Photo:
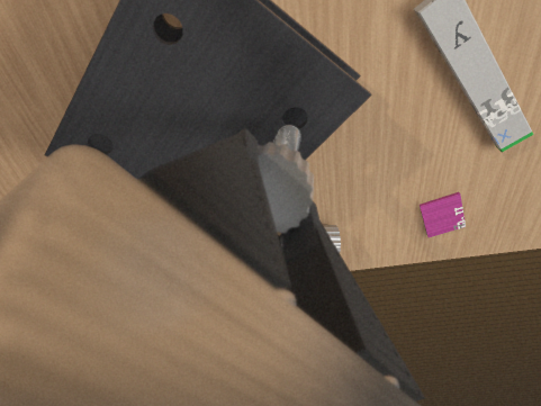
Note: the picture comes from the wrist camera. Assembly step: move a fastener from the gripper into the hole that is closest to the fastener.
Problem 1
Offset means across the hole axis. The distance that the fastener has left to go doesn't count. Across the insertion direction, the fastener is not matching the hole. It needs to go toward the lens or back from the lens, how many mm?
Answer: Toward the lens, 2.4 mm.
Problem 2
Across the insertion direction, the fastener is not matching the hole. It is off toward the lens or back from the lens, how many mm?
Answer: Back from the lens, 2.4 mm.
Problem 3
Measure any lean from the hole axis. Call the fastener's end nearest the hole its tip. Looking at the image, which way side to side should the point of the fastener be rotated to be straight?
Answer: Left
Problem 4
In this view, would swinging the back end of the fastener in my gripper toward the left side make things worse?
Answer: Yes
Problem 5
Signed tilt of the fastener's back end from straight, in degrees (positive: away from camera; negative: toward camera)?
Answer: -18°
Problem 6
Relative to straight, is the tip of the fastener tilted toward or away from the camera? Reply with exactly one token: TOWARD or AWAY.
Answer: AWAY
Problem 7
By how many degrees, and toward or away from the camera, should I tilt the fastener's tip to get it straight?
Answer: 18 degrees, toward the camera.
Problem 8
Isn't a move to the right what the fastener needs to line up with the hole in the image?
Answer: Yes
